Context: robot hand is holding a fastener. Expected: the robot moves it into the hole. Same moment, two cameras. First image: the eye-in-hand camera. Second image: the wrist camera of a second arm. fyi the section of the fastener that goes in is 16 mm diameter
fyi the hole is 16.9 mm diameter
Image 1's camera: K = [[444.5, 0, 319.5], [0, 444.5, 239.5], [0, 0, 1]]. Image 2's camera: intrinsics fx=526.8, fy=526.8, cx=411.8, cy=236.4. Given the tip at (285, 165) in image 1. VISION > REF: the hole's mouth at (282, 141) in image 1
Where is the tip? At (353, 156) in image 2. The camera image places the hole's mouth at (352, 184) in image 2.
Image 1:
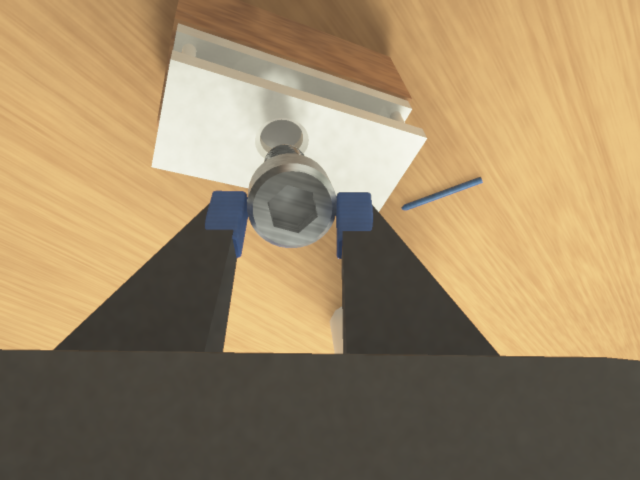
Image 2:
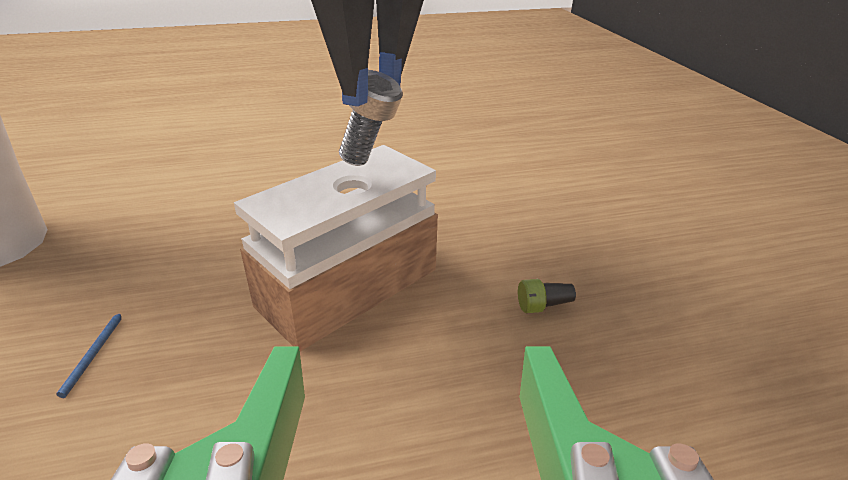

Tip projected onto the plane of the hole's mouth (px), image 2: (354, 185)
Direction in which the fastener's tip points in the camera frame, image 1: [-0.12, -0.42, 0.90]
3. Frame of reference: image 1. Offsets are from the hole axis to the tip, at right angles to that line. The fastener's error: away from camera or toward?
Toward the camera.
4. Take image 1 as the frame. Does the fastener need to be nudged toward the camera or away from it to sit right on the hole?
Away from it
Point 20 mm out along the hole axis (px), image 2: (350, 150)
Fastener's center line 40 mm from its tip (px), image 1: (292, 204)
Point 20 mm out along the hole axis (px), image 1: (286, 173)
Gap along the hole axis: 0.017 m
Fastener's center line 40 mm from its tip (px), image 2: (376, 90)
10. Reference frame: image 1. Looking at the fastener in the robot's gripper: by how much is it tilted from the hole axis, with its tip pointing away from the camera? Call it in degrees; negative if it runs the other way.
22
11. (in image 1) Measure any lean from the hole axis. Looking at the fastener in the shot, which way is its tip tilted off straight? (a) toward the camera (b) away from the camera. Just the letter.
b
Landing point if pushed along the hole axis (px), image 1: (281, 138)
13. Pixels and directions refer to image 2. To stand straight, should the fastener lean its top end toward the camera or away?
away
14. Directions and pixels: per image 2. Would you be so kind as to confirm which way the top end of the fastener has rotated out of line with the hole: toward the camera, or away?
Toward
